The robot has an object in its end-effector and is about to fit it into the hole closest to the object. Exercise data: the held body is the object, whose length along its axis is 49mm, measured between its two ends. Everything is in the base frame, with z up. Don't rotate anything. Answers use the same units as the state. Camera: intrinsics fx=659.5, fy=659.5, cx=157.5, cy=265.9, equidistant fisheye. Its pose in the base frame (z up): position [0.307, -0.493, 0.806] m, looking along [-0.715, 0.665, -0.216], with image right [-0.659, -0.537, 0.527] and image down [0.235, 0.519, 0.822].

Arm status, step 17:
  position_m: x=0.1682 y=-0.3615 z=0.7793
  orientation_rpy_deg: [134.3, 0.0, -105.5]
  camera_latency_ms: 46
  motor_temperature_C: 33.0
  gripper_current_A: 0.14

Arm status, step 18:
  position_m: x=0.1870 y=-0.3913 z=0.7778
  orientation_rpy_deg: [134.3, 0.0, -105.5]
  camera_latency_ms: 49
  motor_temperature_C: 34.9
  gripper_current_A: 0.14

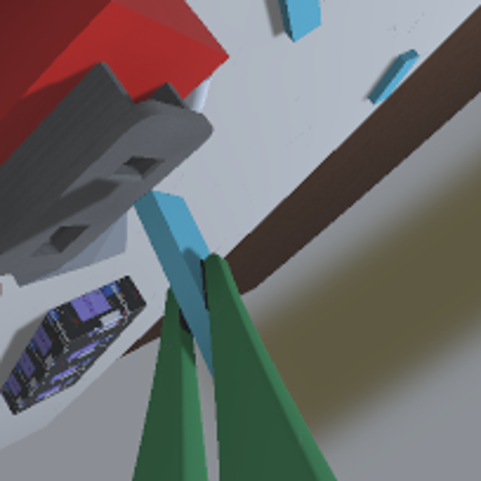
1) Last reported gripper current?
0.14 A
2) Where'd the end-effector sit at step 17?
x=0.1682 y=-0.3615 z=0.7793
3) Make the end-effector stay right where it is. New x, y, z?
x=0.1870 y=-0.3913 z=0.7778
